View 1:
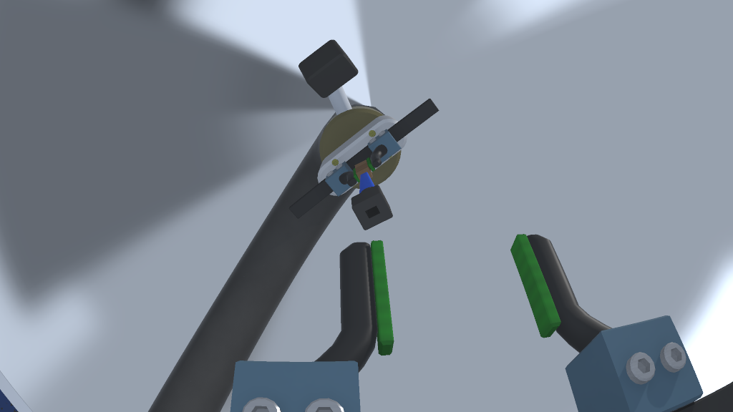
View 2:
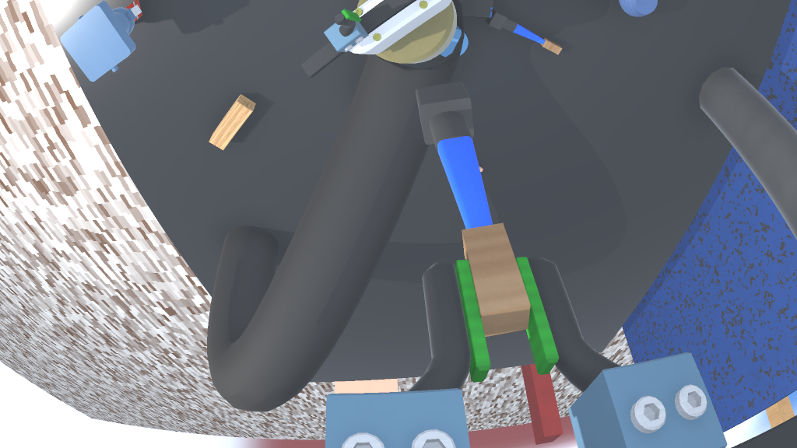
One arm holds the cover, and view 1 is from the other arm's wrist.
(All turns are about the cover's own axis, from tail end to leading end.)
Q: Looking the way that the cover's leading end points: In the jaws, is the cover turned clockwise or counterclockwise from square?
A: counterclockwise
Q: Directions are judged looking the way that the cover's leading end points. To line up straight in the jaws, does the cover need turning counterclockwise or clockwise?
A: clockwise
